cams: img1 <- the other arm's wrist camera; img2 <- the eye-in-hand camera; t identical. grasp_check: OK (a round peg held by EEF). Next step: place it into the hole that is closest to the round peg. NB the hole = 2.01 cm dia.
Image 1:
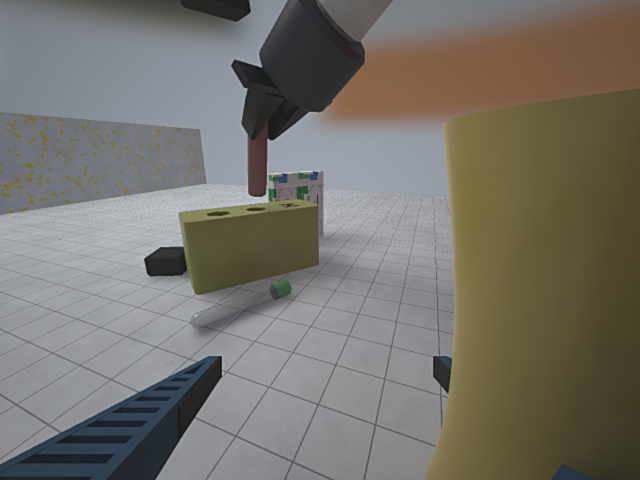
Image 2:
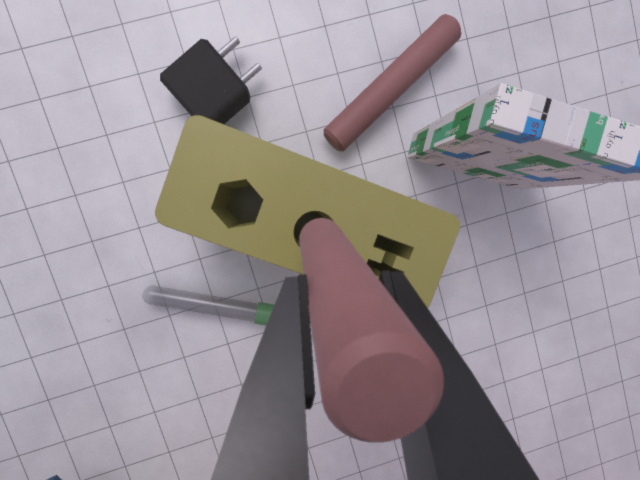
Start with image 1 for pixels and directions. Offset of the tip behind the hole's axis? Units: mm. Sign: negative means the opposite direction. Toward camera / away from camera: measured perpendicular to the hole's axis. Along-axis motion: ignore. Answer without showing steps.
-1
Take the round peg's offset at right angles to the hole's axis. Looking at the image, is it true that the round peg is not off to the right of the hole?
No
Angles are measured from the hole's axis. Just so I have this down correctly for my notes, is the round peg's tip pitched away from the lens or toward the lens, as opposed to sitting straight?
Away
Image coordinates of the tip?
(257, 195)
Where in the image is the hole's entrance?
(256, 209)
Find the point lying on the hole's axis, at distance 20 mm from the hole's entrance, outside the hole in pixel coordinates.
(254, 189)
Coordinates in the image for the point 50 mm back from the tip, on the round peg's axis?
(257, 143)
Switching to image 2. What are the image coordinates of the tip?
(320, 238)
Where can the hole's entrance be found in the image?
(315, 232)
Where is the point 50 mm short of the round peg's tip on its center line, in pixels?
(336, 276)
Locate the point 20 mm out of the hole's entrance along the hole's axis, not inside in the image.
(319, 235)
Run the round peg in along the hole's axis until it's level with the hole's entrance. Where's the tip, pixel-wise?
(317, 236)
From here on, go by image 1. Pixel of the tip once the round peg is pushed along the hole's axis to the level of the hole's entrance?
(258, 209)
